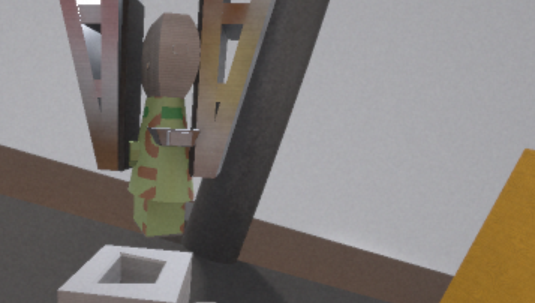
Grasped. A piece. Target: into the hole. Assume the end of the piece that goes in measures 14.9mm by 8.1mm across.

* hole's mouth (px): [134, 268]
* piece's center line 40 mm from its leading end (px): [168, 21]
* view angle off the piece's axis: 76 degrees
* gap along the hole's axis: 1.5 mm
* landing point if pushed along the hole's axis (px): [158, 236]
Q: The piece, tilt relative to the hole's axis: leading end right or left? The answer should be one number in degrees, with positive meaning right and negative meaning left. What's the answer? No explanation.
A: 0
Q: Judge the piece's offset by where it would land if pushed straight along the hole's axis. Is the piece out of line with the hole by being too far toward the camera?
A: No
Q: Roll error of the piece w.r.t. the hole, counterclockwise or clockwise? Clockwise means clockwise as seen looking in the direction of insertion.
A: counterclockwise
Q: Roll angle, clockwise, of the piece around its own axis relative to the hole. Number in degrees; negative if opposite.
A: -22
